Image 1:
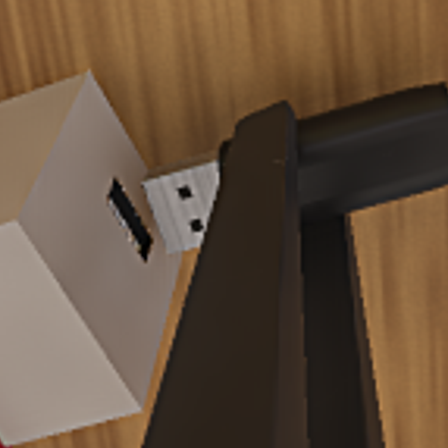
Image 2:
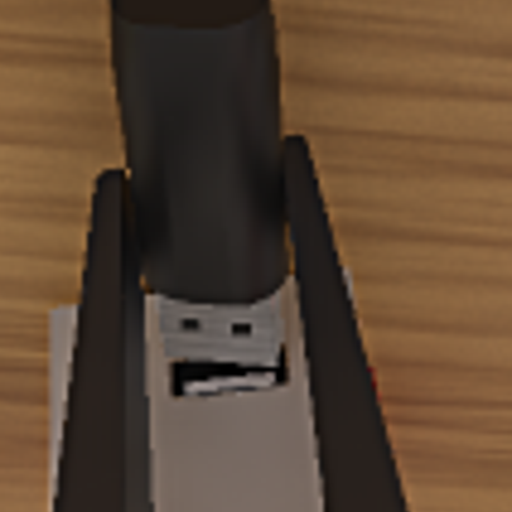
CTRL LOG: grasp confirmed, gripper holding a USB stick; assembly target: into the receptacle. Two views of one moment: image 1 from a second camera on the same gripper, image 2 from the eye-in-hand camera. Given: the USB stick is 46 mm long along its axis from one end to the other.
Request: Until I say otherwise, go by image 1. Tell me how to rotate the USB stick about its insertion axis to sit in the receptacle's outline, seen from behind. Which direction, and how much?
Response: Counterclockwise, 13 degrees

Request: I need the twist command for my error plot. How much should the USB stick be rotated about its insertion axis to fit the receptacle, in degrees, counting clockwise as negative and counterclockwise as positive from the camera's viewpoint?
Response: 13°

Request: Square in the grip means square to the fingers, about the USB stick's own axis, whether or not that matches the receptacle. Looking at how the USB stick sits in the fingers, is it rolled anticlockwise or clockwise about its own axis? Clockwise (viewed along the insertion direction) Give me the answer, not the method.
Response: clockwise

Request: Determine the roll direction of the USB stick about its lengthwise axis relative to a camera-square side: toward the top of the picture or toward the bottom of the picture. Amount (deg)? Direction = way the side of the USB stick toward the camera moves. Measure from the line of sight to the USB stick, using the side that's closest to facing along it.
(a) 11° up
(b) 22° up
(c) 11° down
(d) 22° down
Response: d

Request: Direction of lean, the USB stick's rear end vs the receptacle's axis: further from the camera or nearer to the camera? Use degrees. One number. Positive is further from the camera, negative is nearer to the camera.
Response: 6
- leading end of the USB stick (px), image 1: (157, 212)
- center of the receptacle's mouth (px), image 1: (130, 220)
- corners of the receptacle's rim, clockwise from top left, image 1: (115, 177), (152, 239), (145, 262), (106, 199)
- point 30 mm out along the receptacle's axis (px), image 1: (314, 162)
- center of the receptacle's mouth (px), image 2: (228, 371)
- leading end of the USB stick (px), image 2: (223, 346)
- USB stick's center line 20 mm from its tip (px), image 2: (210, 212)
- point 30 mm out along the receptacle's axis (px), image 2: (183, 189)
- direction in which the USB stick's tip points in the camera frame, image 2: [0.12, 0.72, 0.68]
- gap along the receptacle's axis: 0.5 cm
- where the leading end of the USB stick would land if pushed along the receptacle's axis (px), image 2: (229, 371)
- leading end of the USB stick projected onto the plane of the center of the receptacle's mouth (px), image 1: (130, 220)

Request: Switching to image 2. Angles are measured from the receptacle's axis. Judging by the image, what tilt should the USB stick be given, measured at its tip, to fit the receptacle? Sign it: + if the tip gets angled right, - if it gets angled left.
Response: 5°

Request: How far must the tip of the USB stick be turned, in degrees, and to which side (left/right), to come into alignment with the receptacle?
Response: 5 degrees, right
